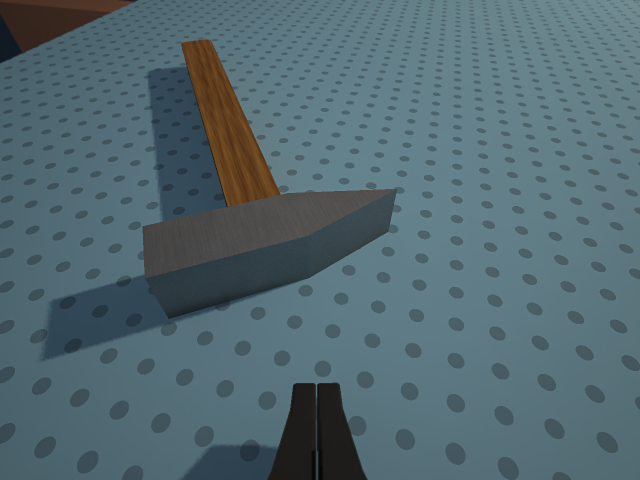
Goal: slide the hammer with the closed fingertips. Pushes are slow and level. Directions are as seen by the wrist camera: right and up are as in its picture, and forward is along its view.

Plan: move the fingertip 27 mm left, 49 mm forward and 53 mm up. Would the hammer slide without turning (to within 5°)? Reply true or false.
true
